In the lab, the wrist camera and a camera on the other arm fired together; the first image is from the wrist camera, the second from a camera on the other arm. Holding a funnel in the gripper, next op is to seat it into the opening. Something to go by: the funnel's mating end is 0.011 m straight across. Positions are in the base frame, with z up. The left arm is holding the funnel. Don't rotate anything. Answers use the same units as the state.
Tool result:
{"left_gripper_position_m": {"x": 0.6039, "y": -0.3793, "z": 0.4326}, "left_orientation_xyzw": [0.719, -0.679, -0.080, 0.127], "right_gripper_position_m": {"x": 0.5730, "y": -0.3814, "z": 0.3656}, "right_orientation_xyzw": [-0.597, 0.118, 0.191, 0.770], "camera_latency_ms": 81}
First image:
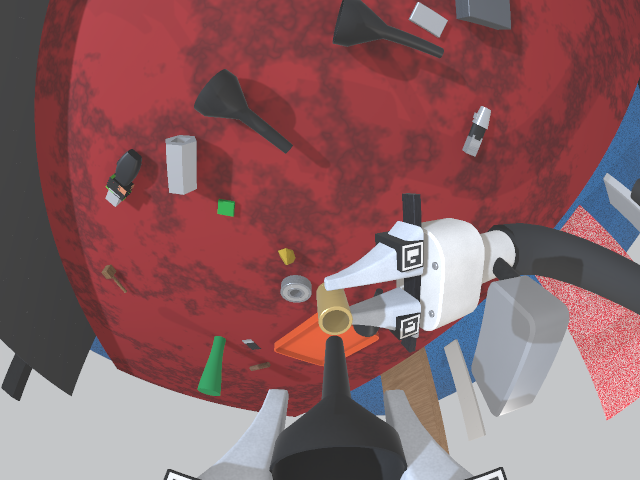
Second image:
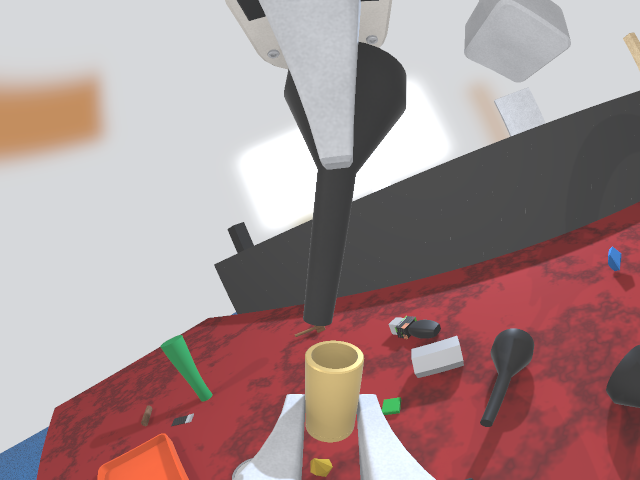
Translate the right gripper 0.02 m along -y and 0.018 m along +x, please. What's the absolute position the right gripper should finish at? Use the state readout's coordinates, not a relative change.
{"x": 0.5910, "y": -0.4014, "z": 0.3656}
